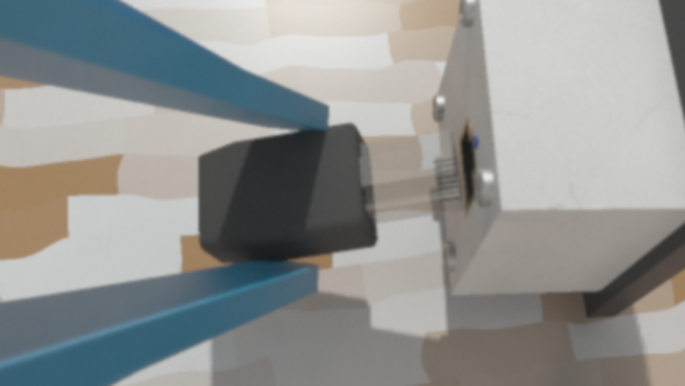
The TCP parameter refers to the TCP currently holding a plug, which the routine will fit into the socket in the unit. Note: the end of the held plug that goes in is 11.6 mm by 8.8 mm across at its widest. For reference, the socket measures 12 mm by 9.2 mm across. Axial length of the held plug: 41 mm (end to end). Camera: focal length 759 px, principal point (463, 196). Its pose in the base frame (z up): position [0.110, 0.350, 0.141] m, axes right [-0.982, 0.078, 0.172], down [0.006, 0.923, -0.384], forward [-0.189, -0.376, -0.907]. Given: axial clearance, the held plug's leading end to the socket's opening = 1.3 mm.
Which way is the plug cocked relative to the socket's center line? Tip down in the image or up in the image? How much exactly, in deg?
up, 9°
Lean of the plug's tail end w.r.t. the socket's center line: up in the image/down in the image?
down
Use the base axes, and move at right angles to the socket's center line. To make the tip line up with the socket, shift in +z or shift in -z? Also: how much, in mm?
+z, 1.4 mm
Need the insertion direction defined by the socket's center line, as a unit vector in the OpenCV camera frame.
[0.98, -0.01, 0.19]
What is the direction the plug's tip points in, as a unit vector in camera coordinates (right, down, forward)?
[0.99, -0.16, -0.05]
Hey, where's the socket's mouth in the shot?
(467, 166)
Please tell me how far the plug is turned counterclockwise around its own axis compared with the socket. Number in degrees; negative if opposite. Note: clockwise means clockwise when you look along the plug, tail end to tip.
-1
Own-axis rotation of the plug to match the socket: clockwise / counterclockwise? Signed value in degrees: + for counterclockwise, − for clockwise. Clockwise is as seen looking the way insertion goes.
1
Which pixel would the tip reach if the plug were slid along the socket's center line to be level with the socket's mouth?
(465, 169)
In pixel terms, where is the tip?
(457, 169)
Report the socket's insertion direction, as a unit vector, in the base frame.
[-1.00, 0.00, 0.00]
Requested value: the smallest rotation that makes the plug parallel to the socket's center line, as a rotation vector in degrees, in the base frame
[0, -16, -3]
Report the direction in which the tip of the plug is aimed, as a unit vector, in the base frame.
[-0.96, -0.05, 0.28]
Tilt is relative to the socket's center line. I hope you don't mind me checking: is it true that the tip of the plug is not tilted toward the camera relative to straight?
No
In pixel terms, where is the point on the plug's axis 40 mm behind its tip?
(217, 208)
